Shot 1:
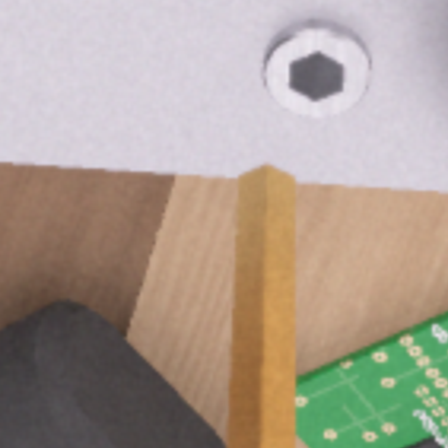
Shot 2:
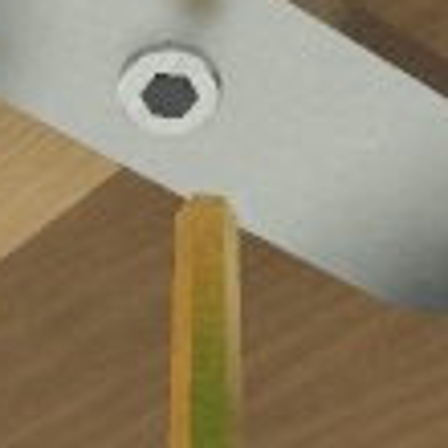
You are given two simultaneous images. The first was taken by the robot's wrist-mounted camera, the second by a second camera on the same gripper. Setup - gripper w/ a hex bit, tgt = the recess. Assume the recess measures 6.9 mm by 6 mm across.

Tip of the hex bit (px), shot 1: (266, 185)
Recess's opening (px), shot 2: (169, 96)
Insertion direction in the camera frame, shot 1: [0.05, -0.49, 0.87]
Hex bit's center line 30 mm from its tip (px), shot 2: (206, 423)
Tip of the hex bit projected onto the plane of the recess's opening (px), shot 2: (203, 111)
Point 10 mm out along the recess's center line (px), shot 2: (169, 150)

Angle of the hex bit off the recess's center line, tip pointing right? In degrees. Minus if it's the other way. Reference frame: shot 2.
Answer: 1
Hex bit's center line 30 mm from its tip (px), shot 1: (261, 432)
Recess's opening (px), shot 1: (316, 76)
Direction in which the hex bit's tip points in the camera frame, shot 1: [0.01, -0.51, 0.86]

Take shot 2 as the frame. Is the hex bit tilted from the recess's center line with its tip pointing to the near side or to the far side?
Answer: Far side

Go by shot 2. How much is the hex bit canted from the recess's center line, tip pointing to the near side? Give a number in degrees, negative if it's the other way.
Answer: -2
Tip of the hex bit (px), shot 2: (206, 213)
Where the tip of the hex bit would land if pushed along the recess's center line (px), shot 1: (275, 76)
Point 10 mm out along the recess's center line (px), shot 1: (314, 135)

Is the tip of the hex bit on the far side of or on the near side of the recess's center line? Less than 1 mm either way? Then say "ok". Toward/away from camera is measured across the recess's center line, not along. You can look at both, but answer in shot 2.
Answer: Far side

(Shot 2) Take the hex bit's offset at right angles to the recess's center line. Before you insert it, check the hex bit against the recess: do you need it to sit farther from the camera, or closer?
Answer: Closer
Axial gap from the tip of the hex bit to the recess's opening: 17.8 mm

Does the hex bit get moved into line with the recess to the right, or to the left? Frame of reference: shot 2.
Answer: left
